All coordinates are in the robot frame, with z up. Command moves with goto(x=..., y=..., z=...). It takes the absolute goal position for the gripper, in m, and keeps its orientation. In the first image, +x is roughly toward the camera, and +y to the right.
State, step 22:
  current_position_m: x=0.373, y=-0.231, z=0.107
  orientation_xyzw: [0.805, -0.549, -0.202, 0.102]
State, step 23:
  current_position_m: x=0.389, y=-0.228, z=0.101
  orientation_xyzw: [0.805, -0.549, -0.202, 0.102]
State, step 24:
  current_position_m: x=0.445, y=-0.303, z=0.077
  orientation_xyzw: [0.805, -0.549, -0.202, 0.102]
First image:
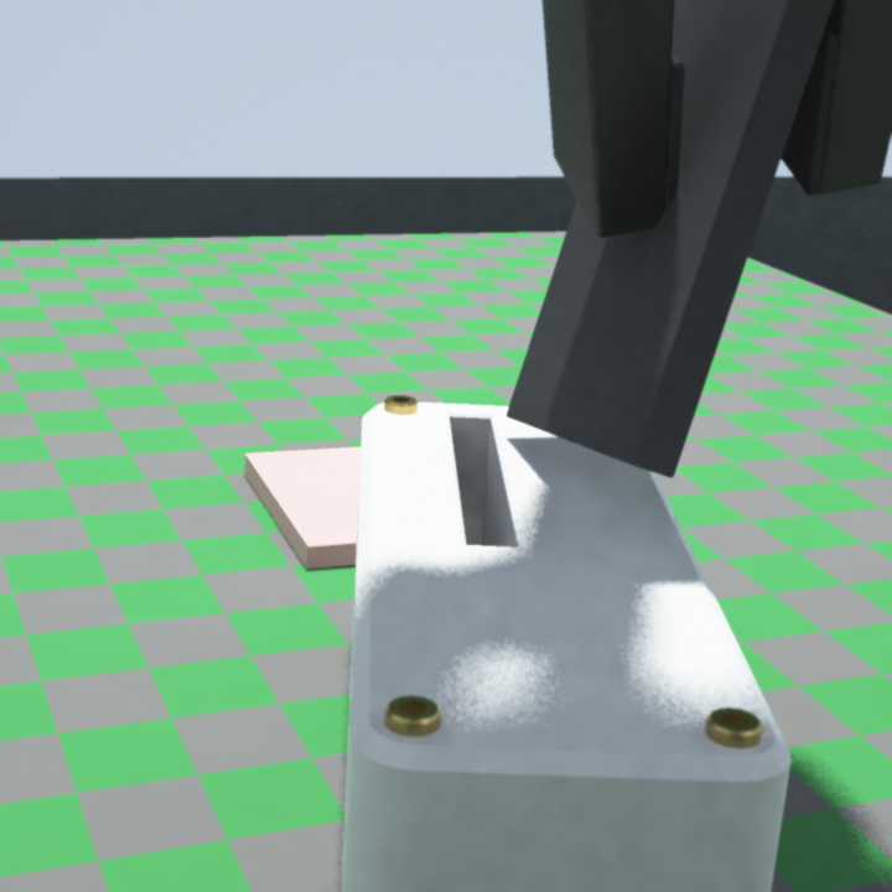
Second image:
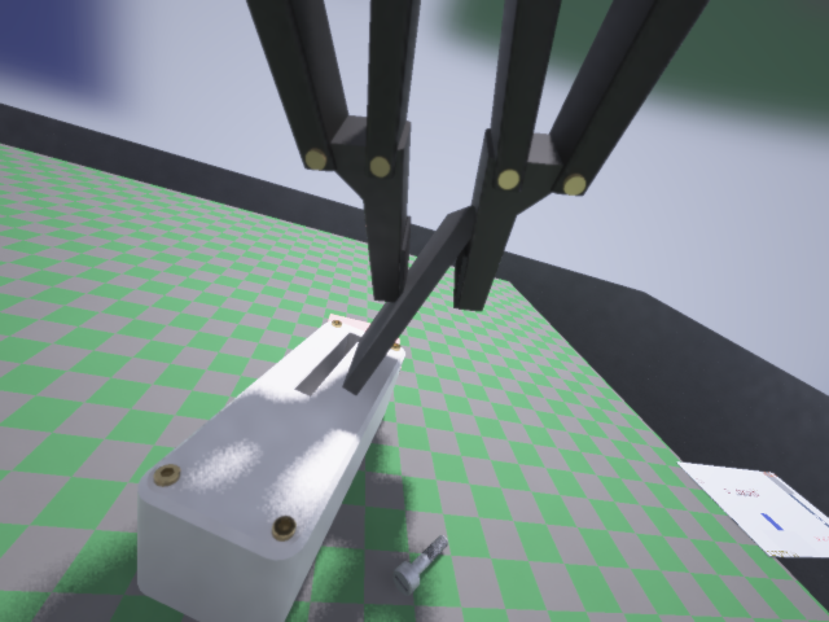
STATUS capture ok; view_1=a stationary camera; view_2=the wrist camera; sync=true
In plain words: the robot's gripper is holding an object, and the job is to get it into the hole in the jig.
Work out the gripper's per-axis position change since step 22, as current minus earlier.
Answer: x=0.072, y=-0.072, z=-0.030

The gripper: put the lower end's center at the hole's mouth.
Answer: goto(x=0.440, y=-0.316, z=0.070)

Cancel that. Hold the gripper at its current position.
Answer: goto(x=0.445, y=-0.303, z=0.077)
